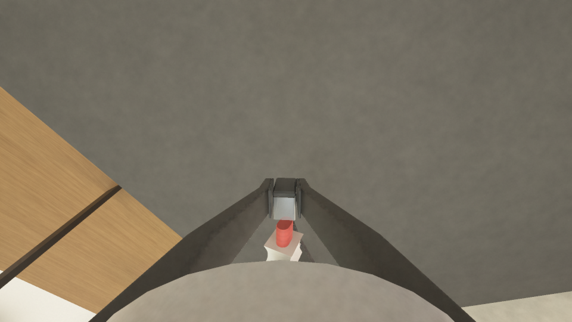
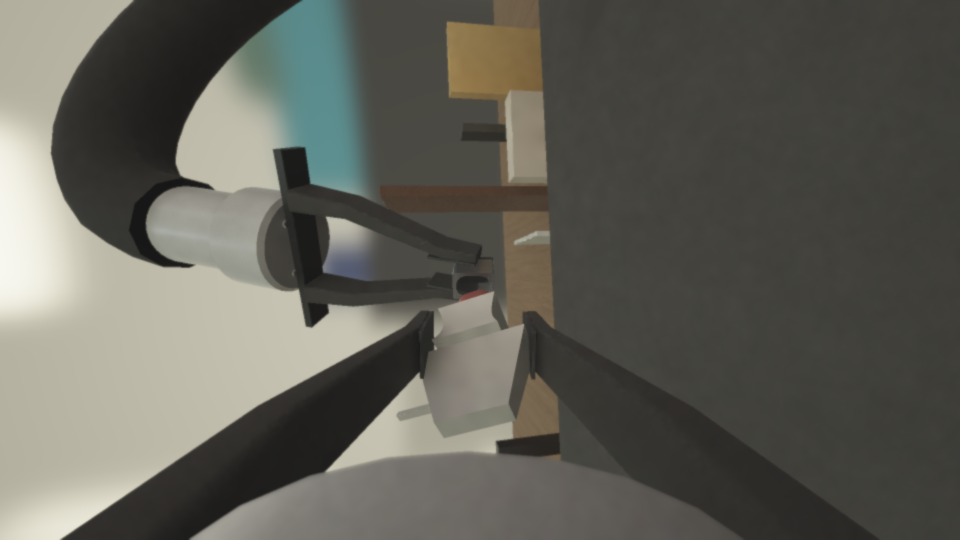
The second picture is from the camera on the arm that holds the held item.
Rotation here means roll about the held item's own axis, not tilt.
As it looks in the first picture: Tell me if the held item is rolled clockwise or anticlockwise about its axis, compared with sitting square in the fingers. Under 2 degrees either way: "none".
clockwise
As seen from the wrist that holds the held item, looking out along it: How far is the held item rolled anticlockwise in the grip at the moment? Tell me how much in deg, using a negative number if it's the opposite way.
+20
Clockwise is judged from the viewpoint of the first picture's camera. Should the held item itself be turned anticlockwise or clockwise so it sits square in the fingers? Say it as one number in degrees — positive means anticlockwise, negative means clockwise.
+20
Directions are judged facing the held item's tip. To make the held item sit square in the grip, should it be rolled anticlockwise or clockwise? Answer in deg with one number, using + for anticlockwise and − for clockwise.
+20
